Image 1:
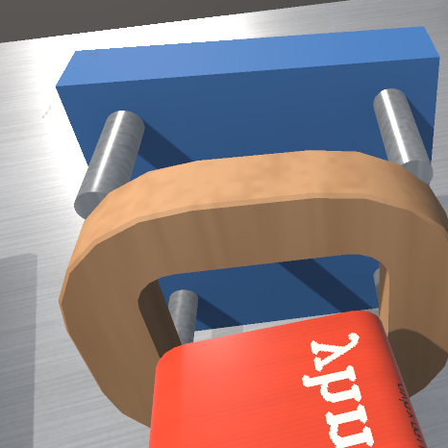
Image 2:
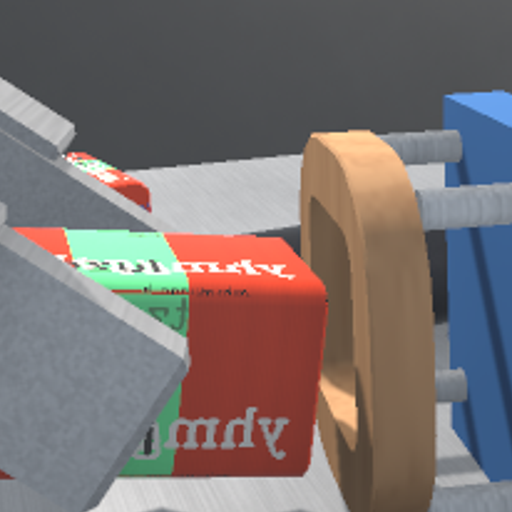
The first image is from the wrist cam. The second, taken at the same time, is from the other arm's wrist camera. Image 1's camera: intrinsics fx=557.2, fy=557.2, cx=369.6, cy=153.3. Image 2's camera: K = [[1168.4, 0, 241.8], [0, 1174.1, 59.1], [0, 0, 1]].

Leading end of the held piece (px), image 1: [281, 398]
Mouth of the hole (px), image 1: [276, 339]
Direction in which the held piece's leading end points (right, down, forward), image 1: [-0.25, -0.48, 0.84]
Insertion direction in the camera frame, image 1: [-0.15, -0.61, 0.78]
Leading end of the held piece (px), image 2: [292, 350]
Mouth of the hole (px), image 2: [331, 315]
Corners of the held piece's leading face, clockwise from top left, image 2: [278, 235], [330, 291], [308, 482], [260, 400]
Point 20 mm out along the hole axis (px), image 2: [188, 328]
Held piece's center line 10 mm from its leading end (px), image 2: [222, 349]
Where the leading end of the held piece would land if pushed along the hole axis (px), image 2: [332, 347]
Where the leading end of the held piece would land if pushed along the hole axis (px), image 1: [280, 358]
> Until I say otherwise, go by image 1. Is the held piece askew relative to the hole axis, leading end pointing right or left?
Left
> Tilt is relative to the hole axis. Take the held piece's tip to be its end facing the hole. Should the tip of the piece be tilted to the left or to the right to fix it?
The tip should be tilted to the right.
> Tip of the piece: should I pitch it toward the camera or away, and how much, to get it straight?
Toward, 8.9°
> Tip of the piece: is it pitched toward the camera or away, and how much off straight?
Away, 8.9°
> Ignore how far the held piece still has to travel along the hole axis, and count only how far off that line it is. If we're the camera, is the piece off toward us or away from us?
away from us
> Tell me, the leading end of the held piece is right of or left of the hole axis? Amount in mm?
0.5 mm right
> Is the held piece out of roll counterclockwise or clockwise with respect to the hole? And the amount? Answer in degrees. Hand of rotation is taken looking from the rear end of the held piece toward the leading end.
1.3° clockwise
